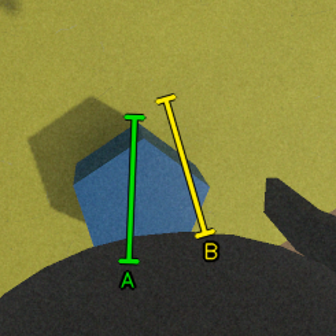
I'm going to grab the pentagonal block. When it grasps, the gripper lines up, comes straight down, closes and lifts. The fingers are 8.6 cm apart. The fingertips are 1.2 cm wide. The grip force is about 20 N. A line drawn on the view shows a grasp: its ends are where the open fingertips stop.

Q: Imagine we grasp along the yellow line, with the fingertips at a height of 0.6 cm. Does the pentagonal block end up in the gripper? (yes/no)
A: no
